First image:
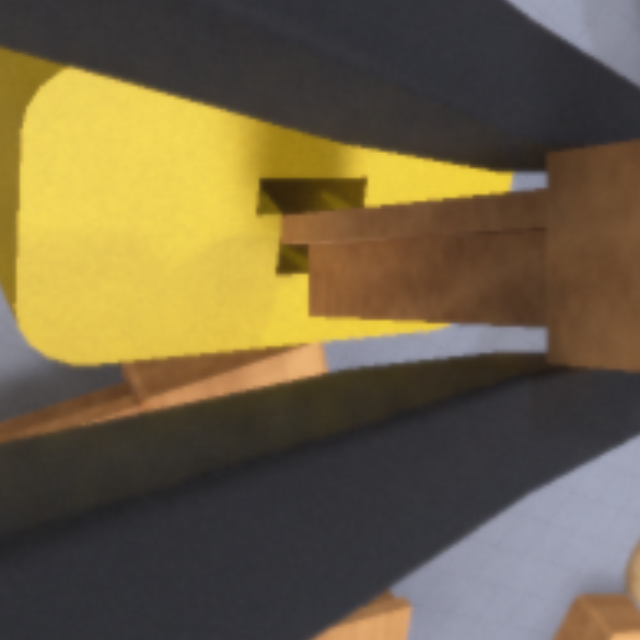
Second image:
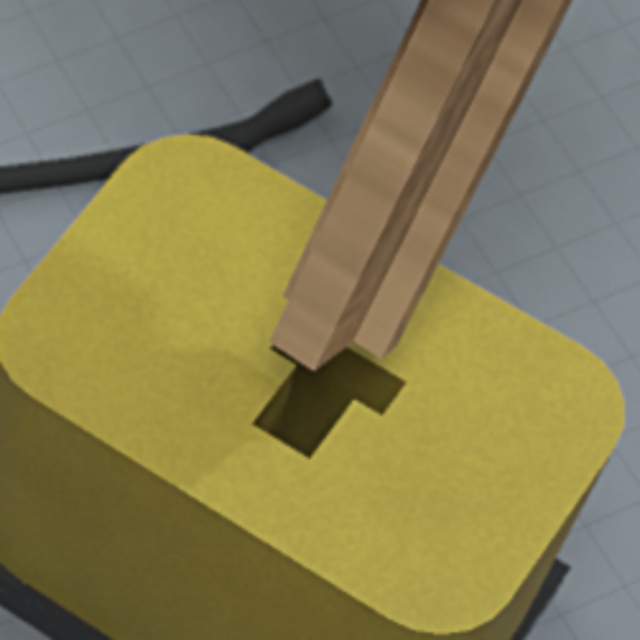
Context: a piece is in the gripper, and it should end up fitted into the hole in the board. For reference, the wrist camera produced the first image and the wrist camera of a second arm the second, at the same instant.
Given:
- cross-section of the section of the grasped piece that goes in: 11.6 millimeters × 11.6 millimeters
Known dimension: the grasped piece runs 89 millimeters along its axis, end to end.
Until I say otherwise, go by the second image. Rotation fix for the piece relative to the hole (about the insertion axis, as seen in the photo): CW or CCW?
CCW
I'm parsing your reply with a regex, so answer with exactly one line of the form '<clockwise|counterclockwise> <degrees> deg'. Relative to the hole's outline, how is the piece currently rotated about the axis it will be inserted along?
clockwise 3.9 deg
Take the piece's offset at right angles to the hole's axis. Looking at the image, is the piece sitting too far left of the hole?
Yes
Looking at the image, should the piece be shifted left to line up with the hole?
No
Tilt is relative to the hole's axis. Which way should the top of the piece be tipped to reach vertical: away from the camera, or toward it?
toward
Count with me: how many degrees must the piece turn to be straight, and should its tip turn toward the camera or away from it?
26.9 degrees, away from the camera.
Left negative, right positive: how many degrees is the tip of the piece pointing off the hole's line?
-8.4°
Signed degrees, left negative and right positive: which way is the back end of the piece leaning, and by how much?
+8.4°
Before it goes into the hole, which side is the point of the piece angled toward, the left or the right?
It's angled toward the left.
